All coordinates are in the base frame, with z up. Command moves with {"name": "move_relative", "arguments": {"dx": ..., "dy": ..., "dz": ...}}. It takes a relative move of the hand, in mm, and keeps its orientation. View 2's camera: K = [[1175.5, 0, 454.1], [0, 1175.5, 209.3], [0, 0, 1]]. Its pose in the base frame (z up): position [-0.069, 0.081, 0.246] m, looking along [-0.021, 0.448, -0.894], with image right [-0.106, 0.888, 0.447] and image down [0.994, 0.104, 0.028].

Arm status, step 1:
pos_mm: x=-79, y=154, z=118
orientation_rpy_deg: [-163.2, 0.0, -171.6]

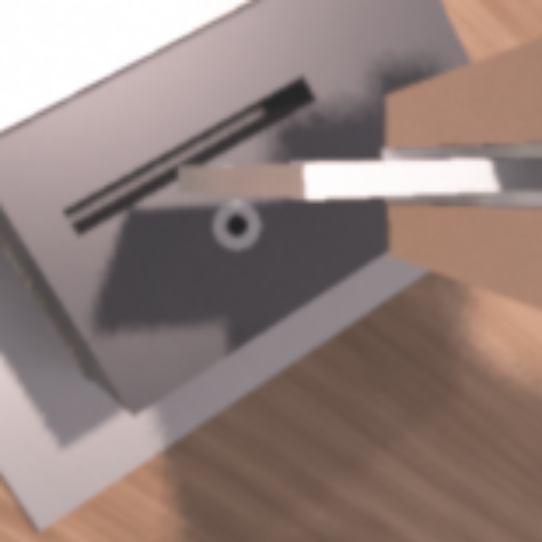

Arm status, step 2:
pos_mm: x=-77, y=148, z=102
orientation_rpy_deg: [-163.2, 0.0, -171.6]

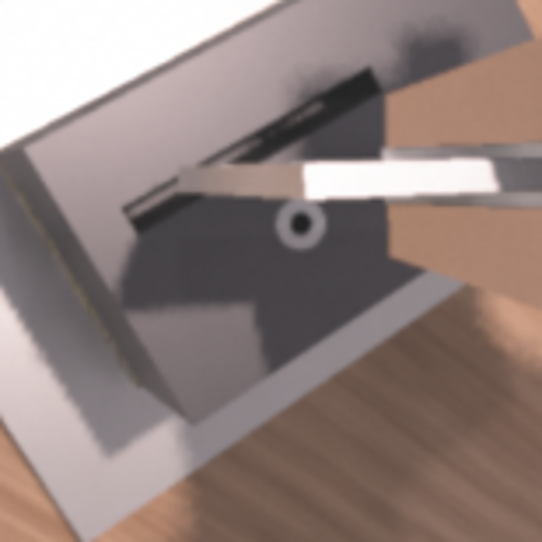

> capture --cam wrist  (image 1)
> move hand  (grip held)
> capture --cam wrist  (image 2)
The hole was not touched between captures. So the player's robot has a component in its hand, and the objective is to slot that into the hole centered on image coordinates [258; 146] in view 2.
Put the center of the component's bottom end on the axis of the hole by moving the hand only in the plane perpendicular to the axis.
{"name": "move_relative", "arguments": {"dx": -4, "dy": -8, "dz": 0}}

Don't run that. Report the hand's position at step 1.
x=-79, y=154, z=118
